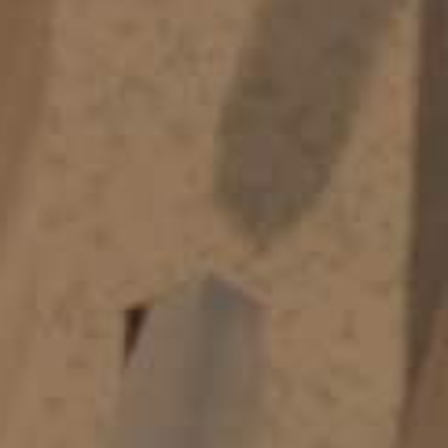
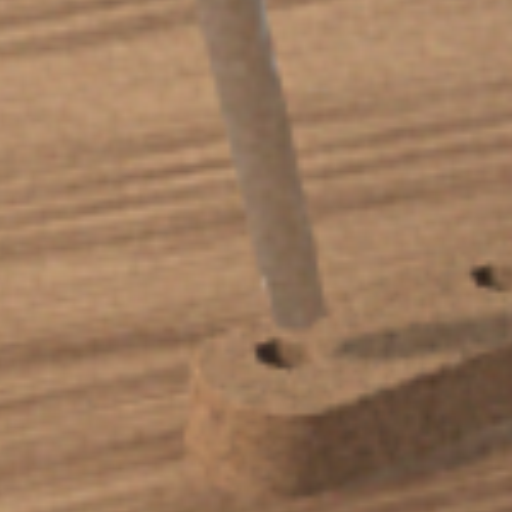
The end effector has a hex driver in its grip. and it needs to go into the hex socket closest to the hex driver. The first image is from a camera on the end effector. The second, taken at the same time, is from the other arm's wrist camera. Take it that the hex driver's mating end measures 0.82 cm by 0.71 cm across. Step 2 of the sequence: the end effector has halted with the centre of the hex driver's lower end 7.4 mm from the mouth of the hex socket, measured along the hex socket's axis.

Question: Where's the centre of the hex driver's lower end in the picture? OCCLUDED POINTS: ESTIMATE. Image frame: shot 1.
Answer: [209, 333]
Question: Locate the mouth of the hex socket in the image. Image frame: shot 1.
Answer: [183, 345]
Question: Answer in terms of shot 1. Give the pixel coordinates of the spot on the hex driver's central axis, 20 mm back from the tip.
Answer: [184, 430]
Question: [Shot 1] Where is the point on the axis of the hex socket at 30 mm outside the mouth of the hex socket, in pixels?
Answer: [150, 297]
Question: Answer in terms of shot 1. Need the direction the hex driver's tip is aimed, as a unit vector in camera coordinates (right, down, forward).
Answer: [0.00, -0.21, 0.98]
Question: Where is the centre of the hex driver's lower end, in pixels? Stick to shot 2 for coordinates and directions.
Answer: [299, 314]
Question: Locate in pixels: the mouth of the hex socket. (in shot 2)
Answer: [282, 354]
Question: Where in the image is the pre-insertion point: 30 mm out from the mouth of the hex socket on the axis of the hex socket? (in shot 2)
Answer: [307, 161]
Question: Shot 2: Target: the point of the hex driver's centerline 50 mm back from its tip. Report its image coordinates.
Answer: [234, 23]
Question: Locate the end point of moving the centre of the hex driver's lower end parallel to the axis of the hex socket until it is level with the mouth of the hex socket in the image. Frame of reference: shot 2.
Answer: [293, 360]
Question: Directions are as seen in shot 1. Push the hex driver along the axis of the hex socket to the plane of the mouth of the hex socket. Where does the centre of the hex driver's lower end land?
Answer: [215, 344]
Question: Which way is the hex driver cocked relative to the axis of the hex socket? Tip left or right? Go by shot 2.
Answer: right
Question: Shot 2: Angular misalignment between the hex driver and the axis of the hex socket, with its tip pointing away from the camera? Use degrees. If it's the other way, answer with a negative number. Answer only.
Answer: 15
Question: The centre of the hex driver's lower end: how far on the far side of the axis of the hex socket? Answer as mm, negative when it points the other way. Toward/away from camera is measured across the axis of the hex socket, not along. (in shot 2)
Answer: -1.3
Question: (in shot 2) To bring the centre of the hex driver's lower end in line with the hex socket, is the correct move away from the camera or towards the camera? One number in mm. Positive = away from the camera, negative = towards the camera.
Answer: 1.3
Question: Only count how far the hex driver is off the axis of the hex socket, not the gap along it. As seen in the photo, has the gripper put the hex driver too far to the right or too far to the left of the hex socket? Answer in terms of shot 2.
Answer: It has put it too far to the right.
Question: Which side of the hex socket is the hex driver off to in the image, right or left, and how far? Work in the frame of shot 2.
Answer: Right, 1.5 mm
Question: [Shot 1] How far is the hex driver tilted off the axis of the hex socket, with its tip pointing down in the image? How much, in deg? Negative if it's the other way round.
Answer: -21
